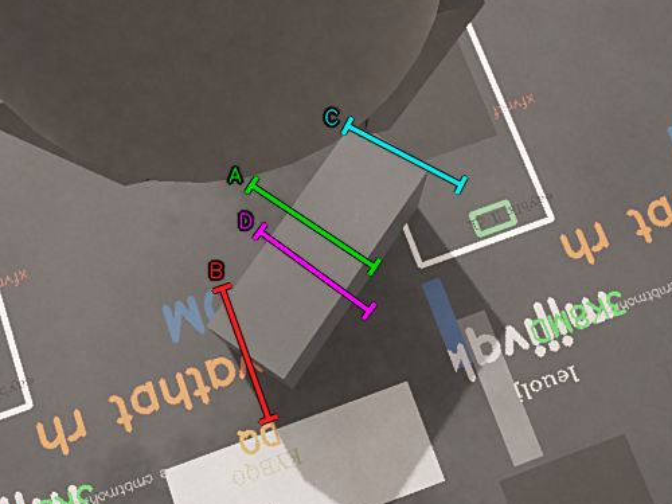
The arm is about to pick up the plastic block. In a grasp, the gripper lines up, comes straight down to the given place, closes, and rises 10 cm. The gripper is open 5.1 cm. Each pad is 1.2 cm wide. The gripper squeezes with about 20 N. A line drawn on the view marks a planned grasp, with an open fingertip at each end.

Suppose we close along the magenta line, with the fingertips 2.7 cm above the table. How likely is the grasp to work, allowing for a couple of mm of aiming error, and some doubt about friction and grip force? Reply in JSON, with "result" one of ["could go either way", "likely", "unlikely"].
{"result": "likely"}
